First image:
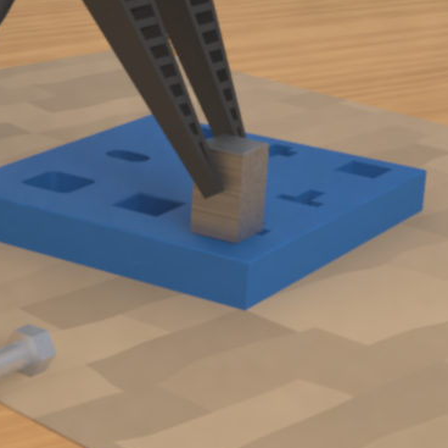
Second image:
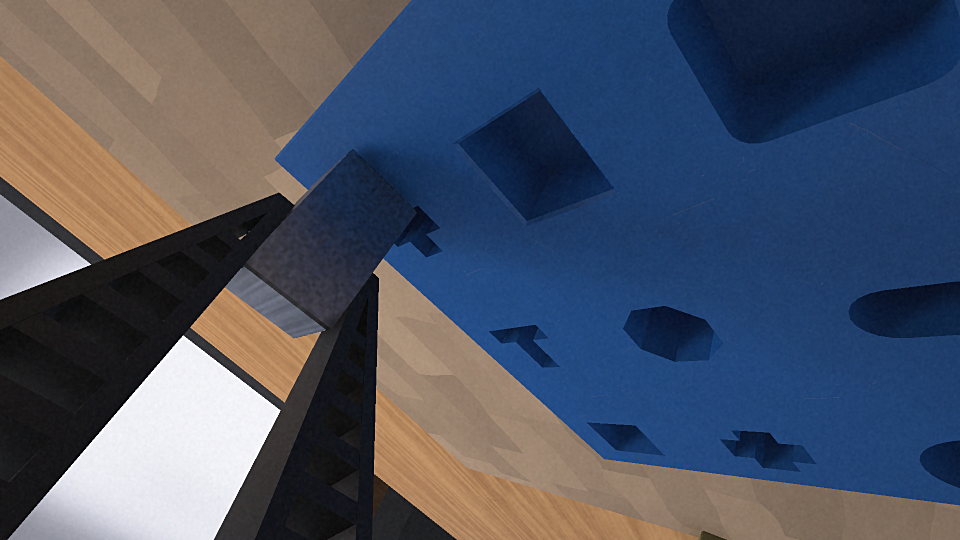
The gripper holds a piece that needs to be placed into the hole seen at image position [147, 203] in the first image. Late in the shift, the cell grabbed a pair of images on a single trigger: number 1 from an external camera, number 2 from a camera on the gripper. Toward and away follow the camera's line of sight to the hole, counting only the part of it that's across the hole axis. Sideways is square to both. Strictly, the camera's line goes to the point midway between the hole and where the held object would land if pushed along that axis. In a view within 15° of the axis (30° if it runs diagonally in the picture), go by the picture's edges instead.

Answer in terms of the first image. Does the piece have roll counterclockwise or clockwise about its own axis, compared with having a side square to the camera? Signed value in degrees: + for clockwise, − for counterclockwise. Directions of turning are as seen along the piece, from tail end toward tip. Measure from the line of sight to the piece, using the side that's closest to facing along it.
28
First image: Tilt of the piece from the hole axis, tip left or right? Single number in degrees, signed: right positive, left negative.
0
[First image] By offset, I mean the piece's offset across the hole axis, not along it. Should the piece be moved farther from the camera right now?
Yes
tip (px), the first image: [226, 232]
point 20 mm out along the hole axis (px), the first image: [150, 149]
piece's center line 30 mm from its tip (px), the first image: [232, 145]
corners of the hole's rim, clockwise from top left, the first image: [109, 204], [139, 192], [185, 203], [156, 216]
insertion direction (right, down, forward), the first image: [-0.03, 0.95, 0.31]
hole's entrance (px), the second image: [531, 167]
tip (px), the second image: [367, 194]
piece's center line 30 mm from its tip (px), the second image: [274, 303]
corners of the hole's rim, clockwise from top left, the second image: [456, 145], [538, 93], [613, 191], [525, 223]
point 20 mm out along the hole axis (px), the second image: [480, 255]
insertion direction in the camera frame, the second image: [0.41, -0.72, 0.56]
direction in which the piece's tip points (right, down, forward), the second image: [0.41, -0.72, 0.56]
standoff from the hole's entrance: 1 mm
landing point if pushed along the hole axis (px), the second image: [369, 190]
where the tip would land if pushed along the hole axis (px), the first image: [226, 235]
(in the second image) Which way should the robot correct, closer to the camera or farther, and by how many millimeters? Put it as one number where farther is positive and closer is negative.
-34 mm
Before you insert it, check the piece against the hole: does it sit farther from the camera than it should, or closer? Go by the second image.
Farther
